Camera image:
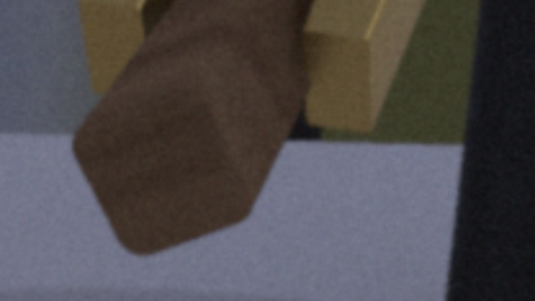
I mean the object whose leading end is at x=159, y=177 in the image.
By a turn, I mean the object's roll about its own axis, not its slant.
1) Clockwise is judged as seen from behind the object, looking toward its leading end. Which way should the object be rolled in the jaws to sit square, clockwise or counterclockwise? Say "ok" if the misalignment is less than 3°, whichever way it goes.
counterclockwise
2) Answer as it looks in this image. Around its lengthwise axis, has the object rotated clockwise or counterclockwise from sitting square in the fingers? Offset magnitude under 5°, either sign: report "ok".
counterclockwise
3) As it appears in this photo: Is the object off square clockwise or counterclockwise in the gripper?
counterclockwise
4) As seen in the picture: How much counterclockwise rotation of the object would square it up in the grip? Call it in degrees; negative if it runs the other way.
-28.7
